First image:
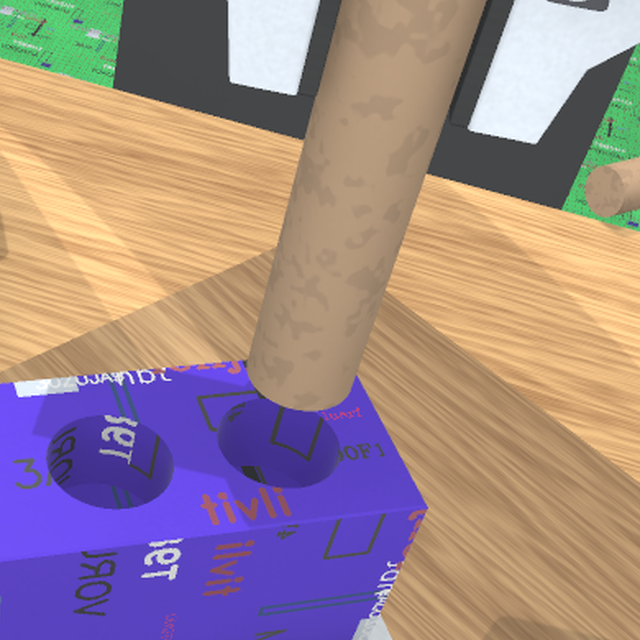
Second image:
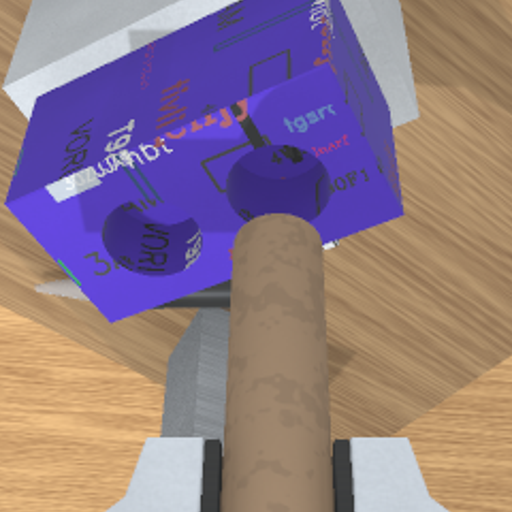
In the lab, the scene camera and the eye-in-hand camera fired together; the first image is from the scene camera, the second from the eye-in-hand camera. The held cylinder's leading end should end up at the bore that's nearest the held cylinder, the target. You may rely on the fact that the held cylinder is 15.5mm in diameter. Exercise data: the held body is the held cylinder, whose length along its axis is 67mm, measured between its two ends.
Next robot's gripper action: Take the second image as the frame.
It's lined up and straight, so guide it straight in.
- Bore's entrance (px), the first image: (278, 441)
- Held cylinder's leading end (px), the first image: (299, 373)
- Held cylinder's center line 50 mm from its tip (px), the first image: (395, 55)
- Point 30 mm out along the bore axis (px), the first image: (325, 289)
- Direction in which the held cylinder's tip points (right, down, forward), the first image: [-0.08, 0.64, 0.76]
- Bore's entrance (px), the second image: (278, 189)
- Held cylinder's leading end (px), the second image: (277, 248)
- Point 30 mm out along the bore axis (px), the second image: (278, 304)
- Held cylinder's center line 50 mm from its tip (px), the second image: (277, 488)
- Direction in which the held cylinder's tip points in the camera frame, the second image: [0.00, -0.76, 0.65]
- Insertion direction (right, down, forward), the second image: [0.00, -0.76, 0.65]
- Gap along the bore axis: 15.2 mm
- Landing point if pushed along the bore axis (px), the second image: (277, 193)
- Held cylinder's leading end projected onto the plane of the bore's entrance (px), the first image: (277, 446)
